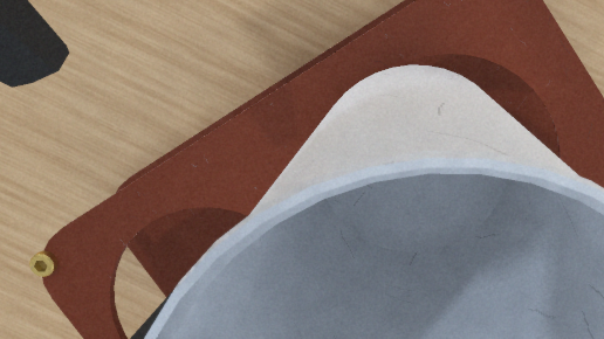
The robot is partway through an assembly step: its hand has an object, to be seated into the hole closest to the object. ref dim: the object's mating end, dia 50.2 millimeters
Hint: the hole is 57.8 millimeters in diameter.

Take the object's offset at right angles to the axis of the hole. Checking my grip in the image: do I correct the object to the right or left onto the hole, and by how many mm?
Right, 9.2 mm
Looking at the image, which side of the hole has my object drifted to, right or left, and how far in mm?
Left, 9.2 mm
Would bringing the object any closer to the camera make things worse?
Yes
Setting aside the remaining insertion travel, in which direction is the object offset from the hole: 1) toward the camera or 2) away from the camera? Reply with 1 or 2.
1
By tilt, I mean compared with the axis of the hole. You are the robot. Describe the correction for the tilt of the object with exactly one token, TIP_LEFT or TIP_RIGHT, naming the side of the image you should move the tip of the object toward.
TIP_RIGHT
